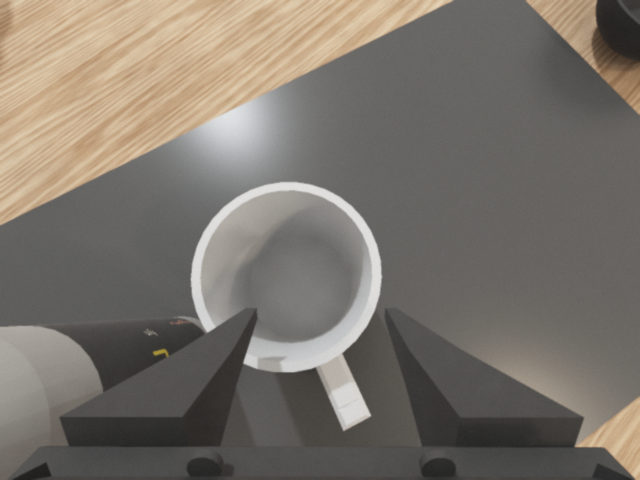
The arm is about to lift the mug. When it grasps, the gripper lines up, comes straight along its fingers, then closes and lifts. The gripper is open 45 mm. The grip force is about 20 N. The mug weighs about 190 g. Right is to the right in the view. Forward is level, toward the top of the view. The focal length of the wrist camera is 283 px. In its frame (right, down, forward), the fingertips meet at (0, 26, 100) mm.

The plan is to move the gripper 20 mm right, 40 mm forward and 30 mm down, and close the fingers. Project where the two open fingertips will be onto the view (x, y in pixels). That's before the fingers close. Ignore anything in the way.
(315, 227) and (407, 227)

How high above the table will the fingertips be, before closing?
59 mm

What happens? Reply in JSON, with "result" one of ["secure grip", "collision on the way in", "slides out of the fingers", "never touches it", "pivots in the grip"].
{"result": "secure grip"}

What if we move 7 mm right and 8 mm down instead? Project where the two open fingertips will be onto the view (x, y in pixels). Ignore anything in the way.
(279, 312) and (398, 312)
